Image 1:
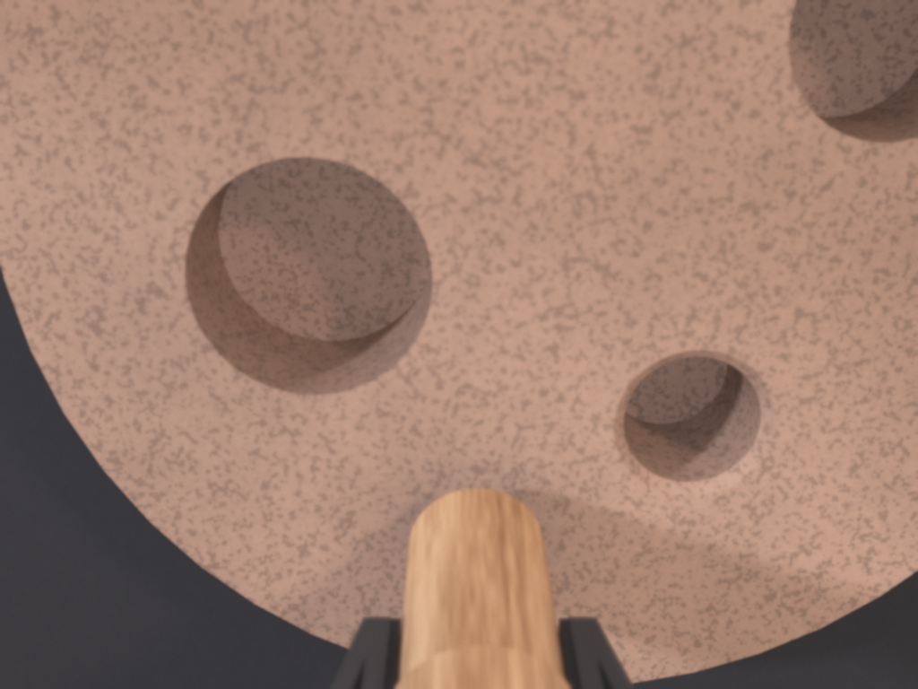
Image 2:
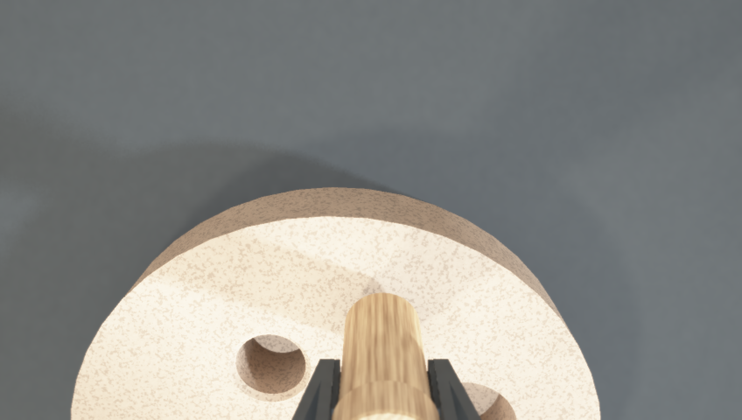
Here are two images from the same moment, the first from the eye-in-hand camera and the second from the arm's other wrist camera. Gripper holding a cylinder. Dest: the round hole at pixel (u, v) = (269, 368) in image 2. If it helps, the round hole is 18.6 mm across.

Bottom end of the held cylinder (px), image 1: (476, 549)
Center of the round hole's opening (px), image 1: (694, 425)
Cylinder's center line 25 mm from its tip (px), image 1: (480, 664)
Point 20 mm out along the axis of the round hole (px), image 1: (729, 496)
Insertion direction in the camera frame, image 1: [0.00, -0.35, 0.94]
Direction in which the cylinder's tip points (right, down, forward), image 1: [0.00, -0.35, 0.94]
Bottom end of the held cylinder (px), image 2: (382, 325)
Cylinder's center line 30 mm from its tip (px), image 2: (384, 406)
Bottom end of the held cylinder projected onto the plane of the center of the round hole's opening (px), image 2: (381, 315)
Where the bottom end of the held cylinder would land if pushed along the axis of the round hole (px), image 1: (475, 529)
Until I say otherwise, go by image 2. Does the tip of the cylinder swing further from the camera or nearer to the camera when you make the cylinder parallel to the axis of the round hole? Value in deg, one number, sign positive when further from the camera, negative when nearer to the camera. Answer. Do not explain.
0
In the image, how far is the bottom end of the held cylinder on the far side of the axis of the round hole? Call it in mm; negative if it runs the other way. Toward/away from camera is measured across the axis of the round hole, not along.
-19.8
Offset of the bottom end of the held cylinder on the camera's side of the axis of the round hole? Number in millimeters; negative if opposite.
+19.8
